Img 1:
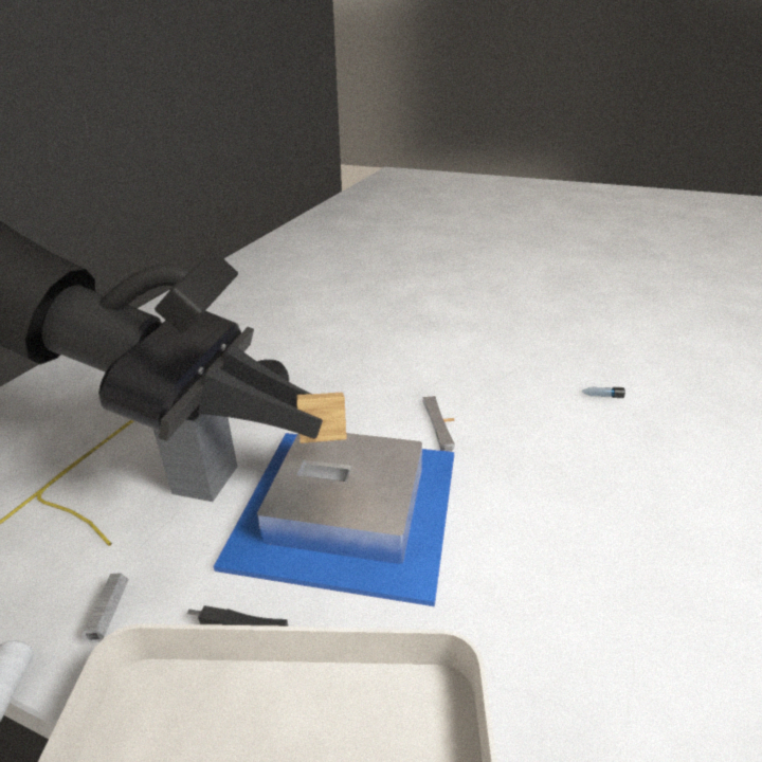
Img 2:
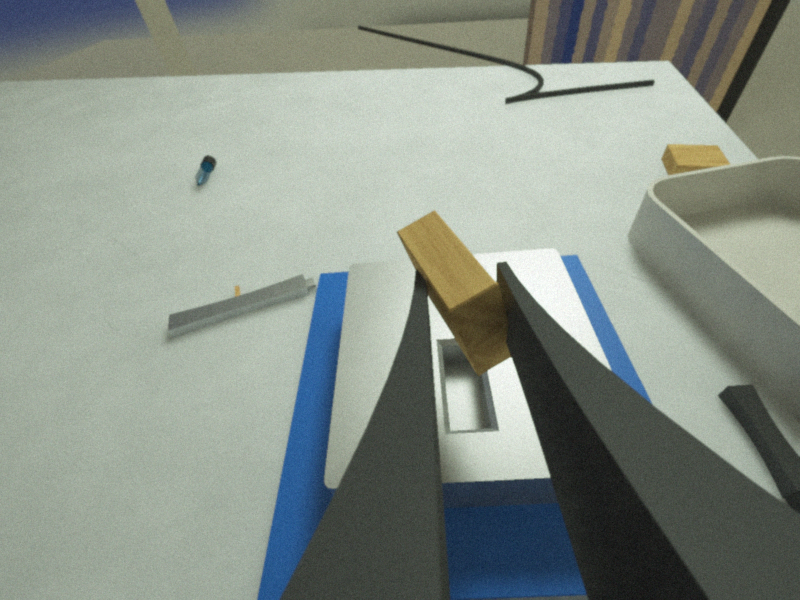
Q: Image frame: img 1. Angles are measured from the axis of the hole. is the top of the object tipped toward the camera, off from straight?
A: no
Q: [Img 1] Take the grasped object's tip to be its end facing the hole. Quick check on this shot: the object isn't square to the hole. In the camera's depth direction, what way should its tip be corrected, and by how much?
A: Away from the camera, 16°
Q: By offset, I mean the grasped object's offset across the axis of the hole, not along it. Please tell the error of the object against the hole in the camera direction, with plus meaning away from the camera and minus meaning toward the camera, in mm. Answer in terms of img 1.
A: -1 mm
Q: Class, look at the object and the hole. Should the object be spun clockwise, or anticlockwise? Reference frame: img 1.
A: clockwise
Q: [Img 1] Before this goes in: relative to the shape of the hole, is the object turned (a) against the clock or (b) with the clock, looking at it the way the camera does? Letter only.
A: a
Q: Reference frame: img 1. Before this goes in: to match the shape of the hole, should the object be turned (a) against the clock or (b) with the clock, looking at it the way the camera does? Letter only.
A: b
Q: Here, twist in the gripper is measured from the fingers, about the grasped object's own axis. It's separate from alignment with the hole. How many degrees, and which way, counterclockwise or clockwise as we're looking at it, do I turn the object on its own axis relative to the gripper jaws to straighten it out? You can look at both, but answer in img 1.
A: 21 degrees clockwise
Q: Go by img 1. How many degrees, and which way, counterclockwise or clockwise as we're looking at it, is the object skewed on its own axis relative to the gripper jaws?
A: 21 degrees counterclockwise
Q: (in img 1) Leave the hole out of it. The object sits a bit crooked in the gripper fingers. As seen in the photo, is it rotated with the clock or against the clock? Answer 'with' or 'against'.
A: against
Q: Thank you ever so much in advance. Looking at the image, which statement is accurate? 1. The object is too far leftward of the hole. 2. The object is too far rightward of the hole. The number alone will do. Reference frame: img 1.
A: 2
